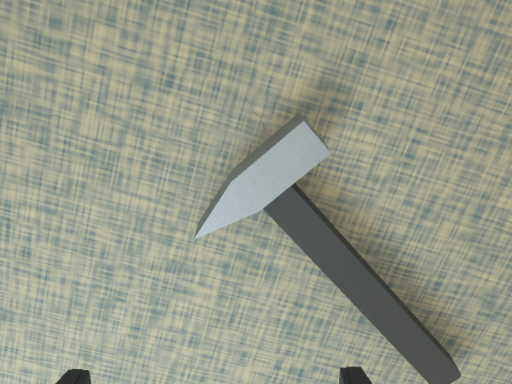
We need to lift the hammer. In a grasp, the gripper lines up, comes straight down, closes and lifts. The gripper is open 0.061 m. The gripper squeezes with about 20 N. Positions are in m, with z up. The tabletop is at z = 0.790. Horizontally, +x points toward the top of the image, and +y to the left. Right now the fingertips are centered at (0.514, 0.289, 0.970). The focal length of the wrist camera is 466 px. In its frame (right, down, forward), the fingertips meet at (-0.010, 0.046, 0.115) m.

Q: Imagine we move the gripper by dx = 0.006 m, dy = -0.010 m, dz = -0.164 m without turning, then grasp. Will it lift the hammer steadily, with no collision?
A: No.
